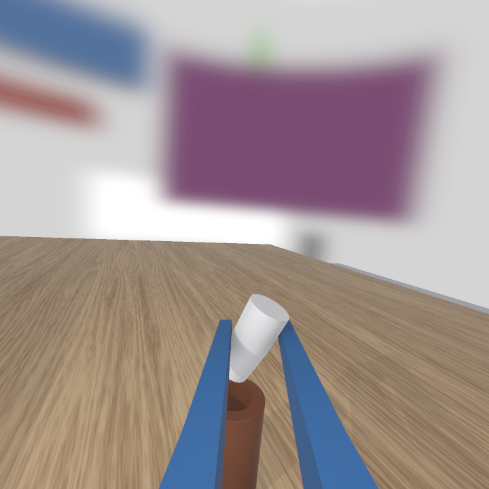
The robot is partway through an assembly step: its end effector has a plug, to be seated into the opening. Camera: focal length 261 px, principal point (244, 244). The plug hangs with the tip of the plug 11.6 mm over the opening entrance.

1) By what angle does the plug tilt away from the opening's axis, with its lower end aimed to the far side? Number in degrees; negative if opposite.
+5
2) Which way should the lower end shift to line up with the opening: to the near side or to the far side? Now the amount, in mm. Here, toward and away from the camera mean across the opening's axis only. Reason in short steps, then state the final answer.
Lower end at (233, 370), opening at (233, 395)
Gap along the axis ≈ 11.6 mm
Pushed straight in, it lands at (231, 391)
Its miss has a component of 3.7 px to the far side
Scale that way ≈ 1.42 px/mm
Offset = 3.7 / 1.42 = 2.6 mm
Answer: Near side, 2.6 mm
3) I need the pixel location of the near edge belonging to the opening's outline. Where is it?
(231, 411)
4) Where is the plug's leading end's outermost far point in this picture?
(234, 360)
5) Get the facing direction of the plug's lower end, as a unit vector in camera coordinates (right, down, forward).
[-0.45, 0.87, 0.21]
